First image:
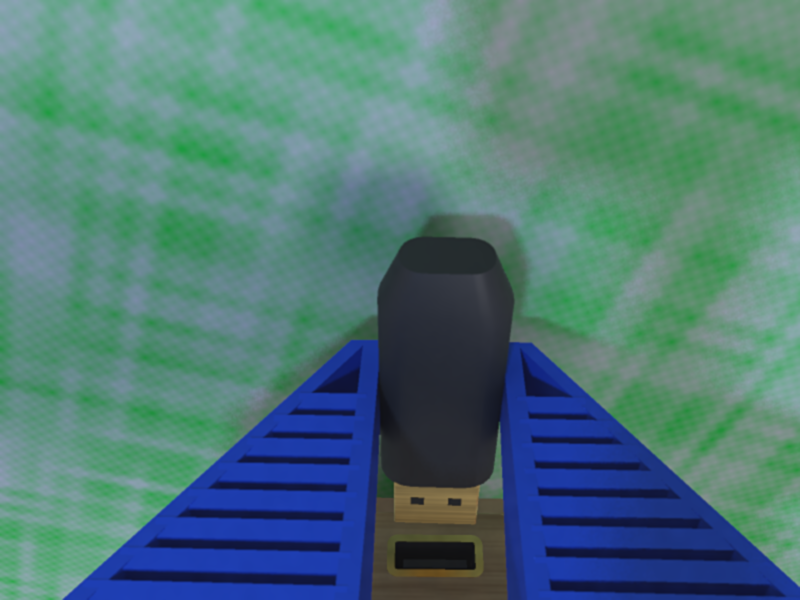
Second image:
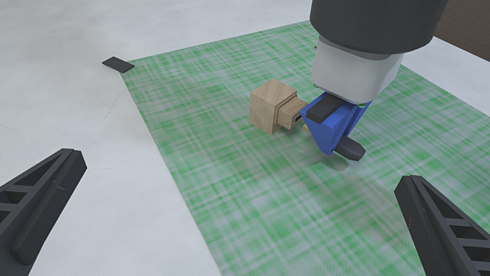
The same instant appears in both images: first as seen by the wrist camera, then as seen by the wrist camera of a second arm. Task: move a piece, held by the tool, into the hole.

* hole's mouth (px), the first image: (434, 555)
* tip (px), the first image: (434, 510)
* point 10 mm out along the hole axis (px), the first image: (436, 519)
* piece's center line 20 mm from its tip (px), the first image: (439, 424)
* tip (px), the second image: (306, 123)
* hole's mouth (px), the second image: (299, 116)
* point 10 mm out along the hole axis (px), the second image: (310, 122)
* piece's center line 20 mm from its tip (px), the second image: (328, 136)
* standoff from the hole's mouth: 7.3 mm
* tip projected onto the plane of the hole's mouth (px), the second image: (299, 119)
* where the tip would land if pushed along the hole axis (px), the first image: (433, 537)
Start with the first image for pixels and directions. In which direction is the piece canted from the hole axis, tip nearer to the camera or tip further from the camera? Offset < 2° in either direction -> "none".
none
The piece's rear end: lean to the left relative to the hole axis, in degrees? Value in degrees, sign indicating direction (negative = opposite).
0
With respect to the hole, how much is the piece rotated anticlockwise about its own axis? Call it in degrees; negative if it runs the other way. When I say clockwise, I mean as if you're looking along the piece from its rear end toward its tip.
-1
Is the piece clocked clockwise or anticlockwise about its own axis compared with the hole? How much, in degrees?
clockwise, 1°
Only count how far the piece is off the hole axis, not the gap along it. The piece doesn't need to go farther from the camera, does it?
No, it doesn't.
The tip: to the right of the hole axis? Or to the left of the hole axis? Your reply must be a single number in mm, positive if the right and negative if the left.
-0.3
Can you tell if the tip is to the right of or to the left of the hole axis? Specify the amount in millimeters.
left, 0.3 mm
